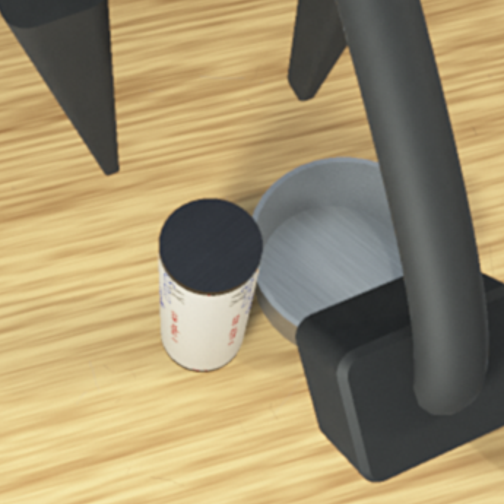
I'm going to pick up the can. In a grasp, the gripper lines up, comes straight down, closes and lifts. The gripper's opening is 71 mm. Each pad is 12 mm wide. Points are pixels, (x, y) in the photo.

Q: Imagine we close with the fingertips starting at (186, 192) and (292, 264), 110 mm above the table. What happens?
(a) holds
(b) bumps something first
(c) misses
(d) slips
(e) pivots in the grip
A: d
